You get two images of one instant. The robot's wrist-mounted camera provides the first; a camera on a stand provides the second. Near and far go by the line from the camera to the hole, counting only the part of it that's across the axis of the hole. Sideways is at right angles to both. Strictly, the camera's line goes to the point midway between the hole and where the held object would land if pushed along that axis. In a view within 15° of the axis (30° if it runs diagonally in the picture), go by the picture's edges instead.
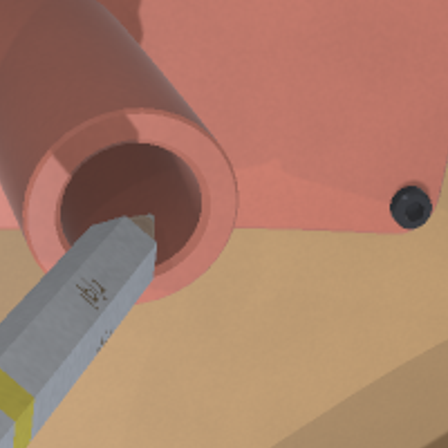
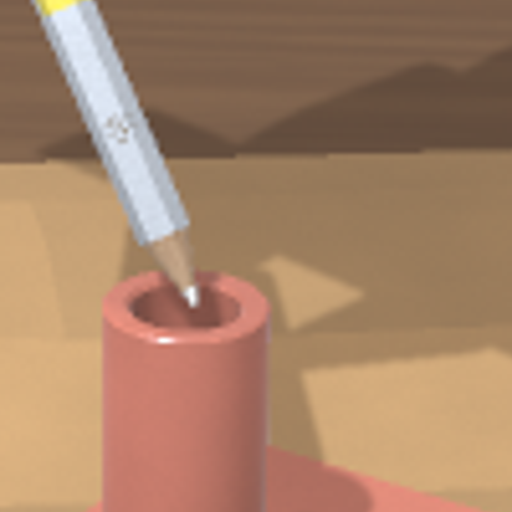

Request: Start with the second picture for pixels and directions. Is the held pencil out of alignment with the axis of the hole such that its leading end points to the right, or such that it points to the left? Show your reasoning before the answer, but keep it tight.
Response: Leading end at x=195, y=305
30 mm back along its center line: x=104, y=96
If it were straight, that would be at x=198, y=96
The difference has a component of 94.9 px to the left
At about 7.71 px/mm, that's 94.9 / 7.71 = 12.3 mm
Its back end leans asin(12.3 / 30) = 24° that way, so its leading end points to the right
Final answer: Right

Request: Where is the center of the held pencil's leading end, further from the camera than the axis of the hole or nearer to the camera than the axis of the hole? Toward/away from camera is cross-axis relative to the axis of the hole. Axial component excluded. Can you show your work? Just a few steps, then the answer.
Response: The second picture: leading end at x=195, y=305, hole at x=186, y=304
The first picture: leading end at x=151, y=217, hole at x=134, y=212
Let g be the gap along the axis, d the offset away from the second picture's camera, and s the offset to the right in the second picture
s ≈ 1.3 mm
In the second picture it looks -0.2 mm out along the axis: 0.9 g + 0.44 d = -0.2
In the first picture it looks 1.2 mm out along the axis: 0.55 g - 0.83 d = 1.2
Solving: g = 0.4 mm, d = -1.2 mm
Final answer: Nearer

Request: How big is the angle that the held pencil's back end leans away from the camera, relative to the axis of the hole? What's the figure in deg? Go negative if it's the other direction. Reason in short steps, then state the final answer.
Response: If it were straight, the held pencil would be seen about 64° from end-on
It's seen about 89° from end-on
Its back end leans 89 - 64 = 25° further from the camera, so its leading end points nearer to the camera
Final answer: +25
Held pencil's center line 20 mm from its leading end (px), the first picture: x=89, y=291
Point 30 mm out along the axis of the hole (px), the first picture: x=235, y=399
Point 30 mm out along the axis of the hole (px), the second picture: x=188, y=95
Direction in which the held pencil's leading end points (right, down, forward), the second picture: [0.38, 0.91, 0.14]
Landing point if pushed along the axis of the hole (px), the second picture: x=195, y=308
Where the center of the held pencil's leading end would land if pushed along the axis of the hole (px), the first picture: x=149, y=215

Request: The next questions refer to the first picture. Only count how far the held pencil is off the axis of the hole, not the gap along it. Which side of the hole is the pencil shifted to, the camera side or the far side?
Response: The far side, 1.2 mm.

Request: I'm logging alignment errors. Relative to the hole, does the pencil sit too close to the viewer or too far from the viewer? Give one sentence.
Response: It sits too far from the viewer.

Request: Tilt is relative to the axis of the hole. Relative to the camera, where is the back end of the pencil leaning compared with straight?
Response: Toward the camera

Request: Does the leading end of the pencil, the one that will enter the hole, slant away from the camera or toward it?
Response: away
